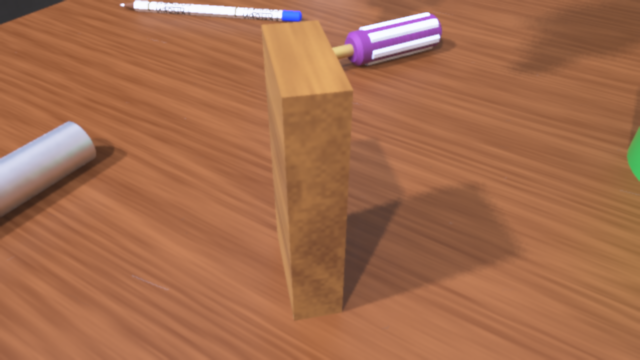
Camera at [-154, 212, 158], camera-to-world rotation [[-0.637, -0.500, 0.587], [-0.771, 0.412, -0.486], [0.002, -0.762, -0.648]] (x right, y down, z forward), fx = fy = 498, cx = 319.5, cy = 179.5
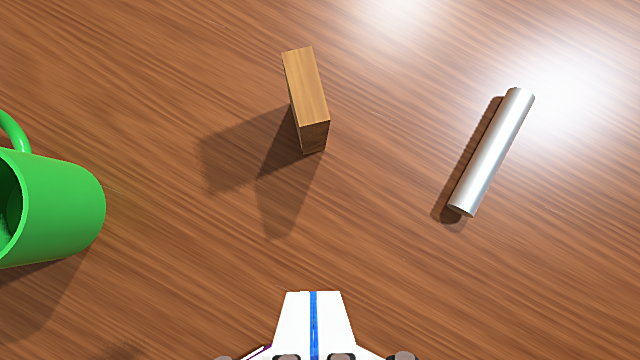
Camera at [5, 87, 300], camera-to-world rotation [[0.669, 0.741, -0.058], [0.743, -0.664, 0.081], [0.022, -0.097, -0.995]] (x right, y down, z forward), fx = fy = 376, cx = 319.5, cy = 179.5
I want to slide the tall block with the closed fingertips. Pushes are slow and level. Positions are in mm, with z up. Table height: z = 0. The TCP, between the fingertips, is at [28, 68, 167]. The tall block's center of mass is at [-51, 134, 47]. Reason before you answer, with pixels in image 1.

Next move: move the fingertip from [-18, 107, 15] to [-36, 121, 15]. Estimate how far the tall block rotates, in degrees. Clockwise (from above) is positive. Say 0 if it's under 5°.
Center of mass: [305, 181]
Path: [306, 174] to [306, 209]
The line of the push goes through the center of mass.
That leaves almost no lever to turn it.
Answer: 0
